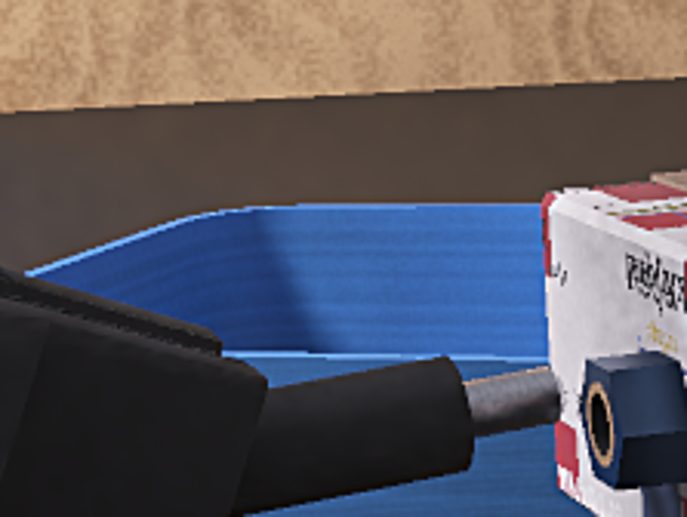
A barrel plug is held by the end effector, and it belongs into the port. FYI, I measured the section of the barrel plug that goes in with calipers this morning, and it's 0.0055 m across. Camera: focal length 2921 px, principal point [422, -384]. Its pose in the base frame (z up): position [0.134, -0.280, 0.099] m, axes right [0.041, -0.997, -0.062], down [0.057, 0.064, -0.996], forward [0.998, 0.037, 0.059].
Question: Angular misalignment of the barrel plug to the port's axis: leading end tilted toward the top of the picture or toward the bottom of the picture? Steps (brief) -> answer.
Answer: Leading end at [558, 393]
30 mm back along its center line: [267, 449]
If it were straight, that would be at [261, 428]
The difference has a component of 21.7 px toward the bottom of the picture
At about 10.82 px/mm, that's 21.7 / 10.82 = 2.0 mm
Its tail end leans asin(2.0 / 30) = 4° that way, so its leading end points toward the top of the picture
=> up

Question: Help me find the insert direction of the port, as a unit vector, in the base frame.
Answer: [0.30, -0.95, 0.00]

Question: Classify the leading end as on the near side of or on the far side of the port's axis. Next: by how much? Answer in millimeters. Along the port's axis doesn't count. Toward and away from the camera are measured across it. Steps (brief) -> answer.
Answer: Leading end at [558, 393], port at [600, 424]
Gap along the axis ≈ 0.3 mm
Pushed straight in, it lands at [561, 392]
Its miss has a component of 34.5 px to the far side
Scale that way ≈ 3.02 px/mm
Offset = 34.5 / 3.02 = 11.4 mm
=> far side, 11.4 mm

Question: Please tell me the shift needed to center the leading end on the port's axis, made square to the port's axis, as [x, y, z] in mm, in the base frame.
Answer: [-11.3, -3.6, -0.8]

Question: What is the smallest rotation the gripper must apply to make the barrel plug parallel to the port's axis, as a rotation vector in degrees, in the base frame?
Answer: [3, 1, -3]

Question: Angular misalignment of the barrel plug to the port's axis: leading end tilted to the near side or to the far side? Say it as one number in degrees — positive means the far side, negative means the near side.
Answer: +2

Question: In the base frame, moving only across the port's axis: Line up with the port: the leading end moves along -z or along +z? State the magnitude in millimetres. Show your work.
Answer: Move toward the bottom of the picture ≈ 3.4 mm, along [-0.21, -0.06, -0.98]
Move to the far side ≈ -11.4 mm, along [0.93, 0.29, -0.22]
z: 3.4 × -0.98 + -11.4 × -0.22 = -0.8 mm
=> -z, 0.8 mm

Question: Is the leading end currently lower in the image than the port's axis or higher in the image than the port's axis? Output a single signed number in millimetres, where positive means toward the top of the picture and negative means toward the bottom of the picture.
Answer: +3.4

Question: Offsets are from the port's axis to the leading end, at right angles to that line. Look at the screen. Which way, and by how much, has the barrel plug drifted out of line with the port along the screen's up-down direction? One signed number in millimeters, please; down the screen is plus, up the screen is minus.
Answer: -3.4 mm

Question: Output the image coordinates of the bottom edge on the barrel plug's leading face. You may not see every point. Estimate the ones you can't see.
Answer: [562, 413]

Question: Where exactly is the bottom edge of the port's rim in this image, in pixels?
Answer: [604, 456]

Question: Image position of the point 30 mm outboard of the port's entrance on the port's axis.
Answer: [292, 462]

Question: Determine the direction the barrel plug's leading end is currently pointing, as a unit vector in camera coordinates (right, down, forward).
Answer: [0.94, -0.10, 0.32]

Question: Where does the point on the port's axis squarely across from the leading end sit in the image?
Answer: [597, 424]
